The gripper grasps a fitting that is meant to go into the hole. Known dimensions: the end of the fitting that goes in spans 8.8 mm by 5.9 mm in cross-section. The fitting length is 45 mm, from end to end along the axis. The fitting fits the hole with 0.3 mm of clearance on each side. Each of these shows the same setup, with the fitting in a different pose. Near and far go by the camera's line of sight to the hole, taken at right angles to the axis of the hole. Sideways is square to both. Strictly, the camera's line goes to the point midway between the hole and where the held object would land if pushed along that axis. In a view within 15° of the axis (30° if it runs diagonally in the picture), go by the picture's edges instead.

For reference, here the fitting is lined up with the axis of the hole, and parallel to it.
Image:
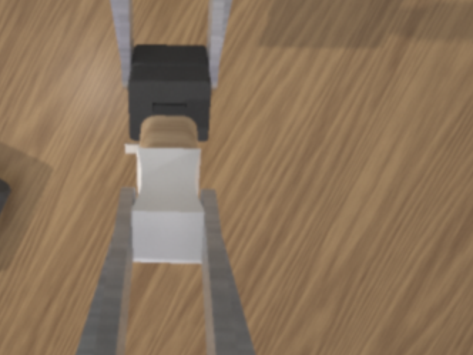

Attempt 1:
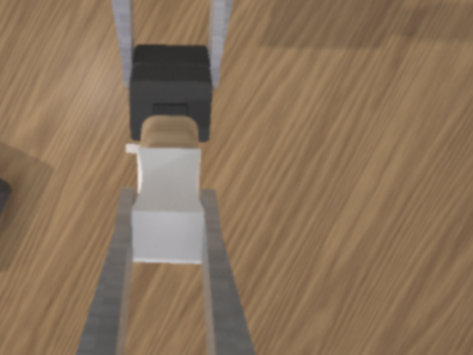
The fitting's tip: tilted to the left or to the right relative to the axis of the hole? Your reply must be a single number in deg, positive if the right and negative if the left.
0.2
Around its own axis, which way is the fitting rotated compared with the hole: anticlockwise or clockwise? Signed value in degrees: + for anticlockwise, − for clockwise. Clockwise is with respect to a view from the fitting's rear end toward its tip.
0.0
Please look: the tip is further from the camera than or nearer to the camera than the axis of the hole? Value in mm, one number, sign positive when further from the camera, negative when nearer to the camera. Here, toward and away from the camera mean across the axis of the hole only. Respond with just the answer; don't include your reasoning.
0
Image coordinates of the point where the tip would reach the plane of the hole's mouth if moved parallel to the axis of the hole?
(170, 113)
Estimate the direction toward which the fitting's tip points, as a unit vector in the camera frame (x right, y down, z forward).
[0.04, -0.48, 0.87]

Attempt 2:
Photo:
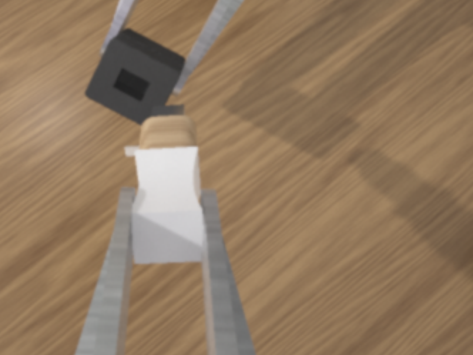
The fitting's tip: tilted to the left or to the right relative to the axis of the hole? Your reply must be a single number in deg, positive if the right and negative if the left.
-10.6
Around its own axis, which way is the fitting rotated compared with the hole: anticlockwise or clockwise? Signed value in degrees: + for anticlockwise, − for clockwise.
31.1
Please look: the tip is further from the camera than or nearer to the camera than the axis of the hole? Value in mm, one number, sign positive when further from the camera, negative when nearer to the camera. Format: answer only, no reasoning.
1
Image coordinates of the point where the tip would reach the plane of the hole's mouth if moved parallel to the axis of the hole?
(171, 107)
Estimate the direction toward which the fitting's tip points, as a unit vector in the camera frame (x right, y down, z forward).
[0.03, -0.48, 0.87]

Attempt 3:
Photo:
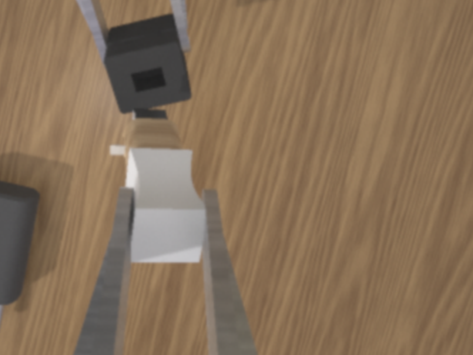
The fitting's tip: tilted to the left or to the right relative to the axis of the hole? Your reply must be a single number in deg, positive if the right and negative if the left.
-4.7
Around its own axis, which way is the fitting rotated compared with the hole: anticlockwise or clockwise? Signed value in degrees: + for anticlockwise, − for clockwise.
-20.2
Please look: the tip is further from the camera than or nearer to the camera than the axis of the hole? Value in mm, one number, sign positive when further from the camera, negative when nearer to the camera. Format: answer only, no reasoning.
5
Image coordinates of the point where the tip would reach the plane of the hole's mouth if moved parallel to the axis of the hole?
(148, 94)
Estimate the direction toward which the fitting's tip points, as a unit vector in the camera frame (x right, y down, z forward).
[-0.10, -0.45, 0.89]

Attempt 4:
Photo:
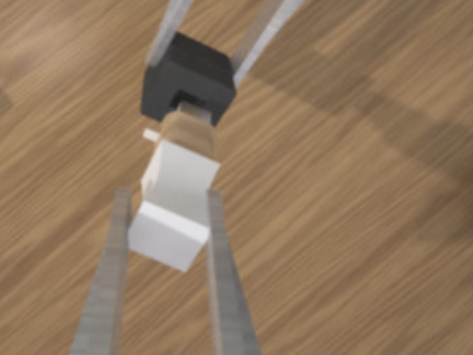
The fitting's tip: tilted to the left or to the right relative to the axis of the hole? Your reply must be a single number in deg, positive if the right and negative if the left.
8.8
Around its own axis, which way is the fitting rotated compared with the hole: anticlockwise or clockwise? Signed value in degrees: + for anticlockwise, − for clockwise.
5.2
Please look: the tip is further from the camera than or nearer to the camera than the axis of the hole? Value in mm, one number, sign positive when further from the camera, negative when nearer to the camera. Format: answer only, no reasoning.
-1
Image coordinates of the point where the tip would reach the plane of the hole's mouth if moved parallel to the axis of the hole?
(191, 98)
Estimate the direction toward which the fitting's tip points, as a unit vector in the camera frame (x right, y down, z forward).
[0.18, -0.48, 0.86]

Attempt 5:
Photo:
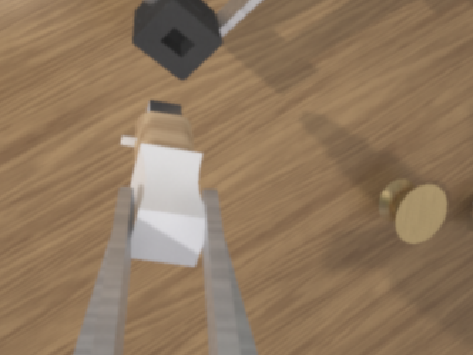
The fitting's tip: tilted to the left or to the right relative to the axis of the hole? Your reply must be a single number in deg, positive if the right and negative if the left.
-0.1
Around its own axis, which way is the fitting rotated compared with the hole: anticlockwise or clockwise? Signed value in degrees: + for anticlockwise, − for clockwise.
29.4
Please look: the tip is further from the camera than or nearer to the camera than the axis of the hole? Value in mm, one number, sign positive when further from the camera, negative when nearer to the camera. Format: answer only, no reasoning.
6
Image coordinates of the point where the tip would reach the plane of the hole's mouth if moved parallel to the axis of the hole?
(161, 61)
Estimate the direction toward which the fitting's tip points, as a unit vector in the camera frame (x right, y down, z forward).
[-0.01, -0.51, 0.86]
